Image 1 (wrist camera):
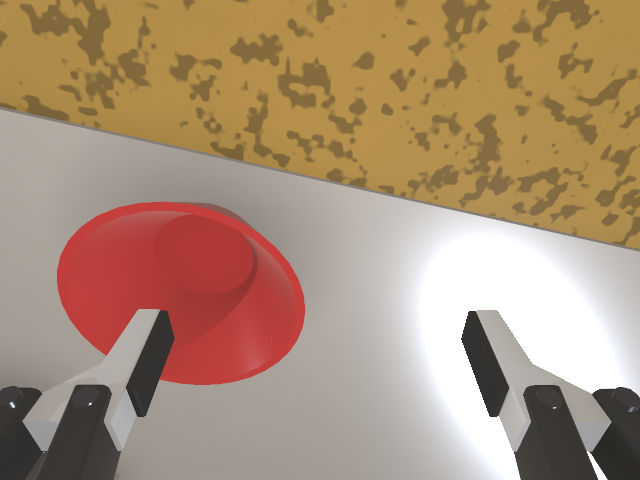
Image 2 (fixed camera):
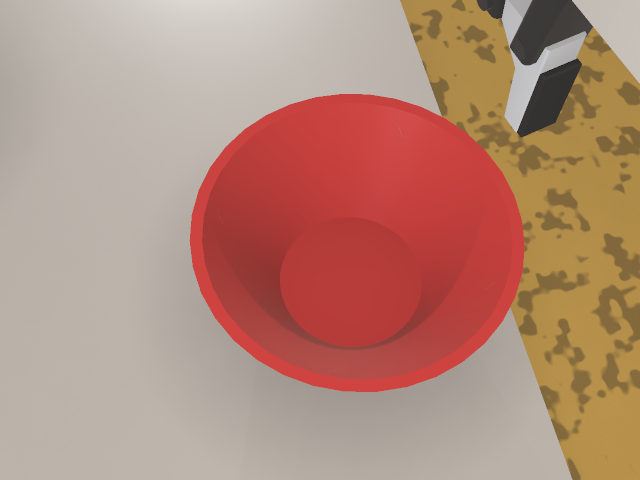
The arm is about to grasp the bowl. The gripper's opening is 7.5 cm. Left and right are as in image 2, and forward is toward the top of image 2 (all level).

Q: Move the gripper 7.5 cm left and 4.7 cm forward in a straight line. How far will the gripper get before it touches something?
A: All the way
